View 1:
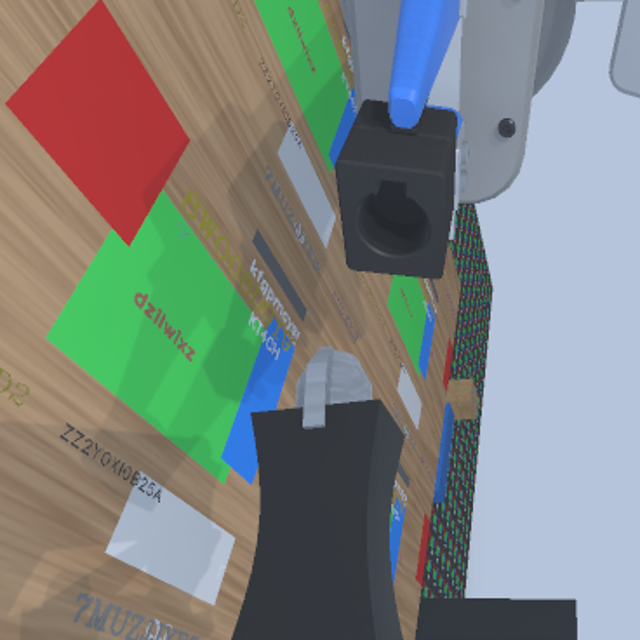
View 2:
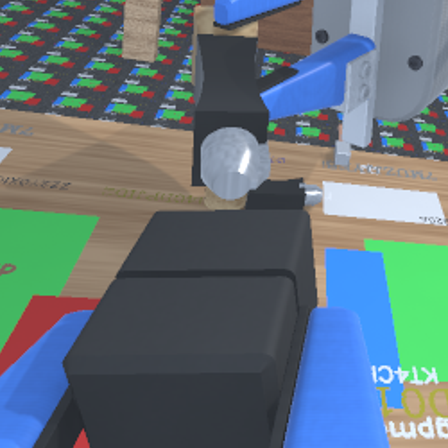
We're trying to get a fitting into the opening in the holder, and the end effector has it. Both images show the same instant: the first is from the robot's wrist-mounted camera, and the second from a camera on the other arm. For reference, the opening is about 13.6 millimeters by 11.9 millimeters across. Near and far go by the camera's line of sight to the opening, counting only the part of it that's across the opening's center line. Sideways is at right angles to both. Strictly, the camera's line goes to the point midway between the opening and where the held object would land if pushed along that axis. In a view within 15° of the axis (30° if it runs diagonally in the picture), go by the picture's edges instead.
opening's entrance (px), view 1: (392, 225)
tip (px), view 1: (336, 361)
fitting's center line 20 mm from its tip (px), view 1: (330, 490)
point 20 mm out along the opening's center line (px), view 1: (371, 301)
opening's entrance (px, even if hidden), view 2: (239, 259)
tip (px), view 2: (231, 185)
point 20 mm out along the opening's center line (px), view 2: (270, 176)
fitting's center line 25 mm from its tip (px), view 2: (227, 107)
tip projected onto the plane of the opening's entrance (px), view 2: (184, 288)
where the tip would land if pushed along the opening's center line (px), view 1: (366, 263)
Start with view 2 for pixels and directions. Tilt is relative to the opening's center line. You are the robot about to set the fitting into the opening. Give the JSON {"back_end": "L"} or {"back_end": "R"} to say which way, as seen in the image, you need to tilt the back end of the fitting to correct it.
{"back_end": "R"}
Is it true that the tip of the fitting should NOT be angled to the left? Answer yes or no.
no
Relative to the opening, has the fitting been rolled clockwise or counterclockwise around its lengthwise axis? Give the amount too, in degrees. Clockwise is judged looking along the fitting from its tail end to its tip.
12° counterclockwise
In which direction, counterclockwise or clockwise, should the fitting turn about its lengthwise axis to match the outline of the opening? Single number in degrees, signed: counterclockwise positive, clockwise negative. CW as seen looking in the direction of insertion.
-12
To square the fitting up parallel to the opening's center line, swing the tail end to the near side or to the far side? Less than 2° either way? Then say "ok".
ok
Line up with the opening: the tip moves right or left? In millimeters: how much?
5 mm right
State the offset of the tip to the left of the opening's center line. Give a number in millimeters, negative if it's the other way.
+5
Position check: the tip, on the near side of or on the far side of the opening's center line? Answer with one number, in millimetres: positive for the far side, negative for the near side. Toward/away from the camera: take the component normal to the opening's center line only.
+8
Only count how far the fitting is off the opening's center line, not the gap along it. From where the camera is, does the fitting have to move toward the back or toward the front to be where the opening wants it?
front
